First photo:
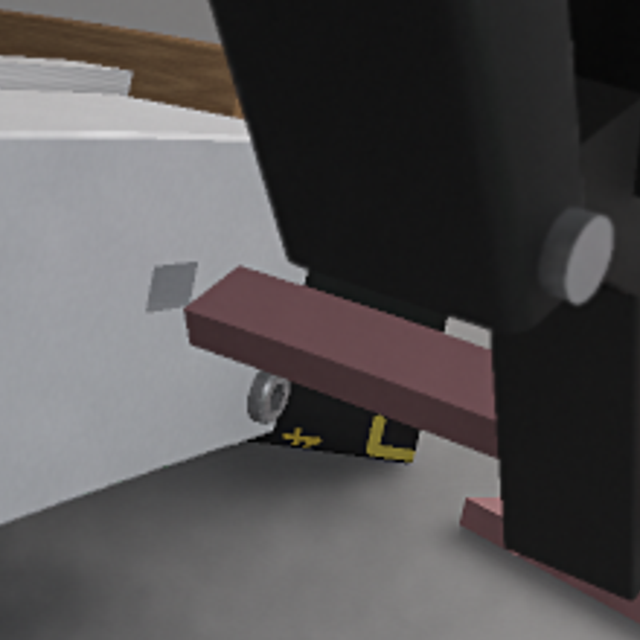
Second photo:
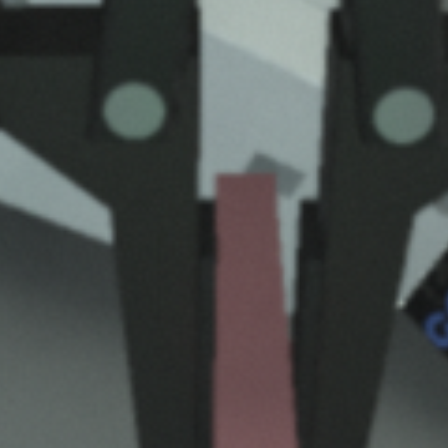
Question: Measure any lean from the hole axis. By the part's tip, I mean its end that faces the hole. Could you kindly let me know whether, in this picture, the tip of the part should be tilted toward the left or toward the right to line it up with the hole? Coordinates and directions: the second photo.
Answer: The tip should be tilted toward the left.
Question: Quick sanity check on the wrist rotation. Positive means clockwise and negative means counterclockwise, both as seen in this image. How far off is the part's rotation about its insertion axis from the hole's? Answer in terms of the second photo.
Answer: -30°
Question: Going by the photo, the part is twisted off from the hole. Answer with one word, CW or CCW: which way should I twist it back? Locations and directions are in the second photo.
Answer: CW
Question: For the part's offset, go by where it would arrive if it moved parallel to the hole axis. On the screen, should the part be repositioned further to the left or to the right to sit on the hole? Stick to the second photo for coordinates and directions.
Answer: It should be repositioned further to the right.
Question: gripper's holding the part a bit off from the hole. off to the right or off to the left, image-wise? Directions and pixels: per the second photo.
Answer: to the left
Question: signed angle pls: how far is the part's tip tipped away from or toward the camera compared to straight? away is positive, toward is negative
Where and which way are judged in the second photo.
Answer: +6°
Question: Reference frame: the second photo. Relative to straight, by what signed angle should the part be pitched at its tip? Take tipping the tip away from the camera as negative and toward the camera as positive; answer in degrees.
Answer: +6°
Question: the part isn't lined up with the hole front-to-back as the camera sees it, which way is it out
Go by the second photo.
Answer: forward, toward the camera
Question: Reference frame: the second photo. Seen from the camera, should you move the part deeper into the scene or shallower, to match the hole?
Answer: Deeper
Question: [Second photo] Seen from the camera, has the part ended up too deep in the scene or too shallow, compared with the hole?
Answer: Too shallow
